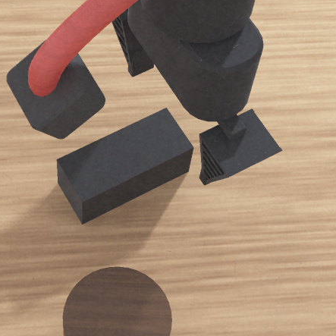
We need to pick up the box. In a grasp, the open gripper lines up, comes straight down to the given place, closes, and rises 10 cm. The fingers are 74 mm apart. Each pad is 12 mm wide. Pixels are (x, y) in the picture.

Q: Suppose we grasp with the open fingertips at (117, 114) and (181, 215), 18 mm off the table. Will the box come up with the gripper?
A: Yes
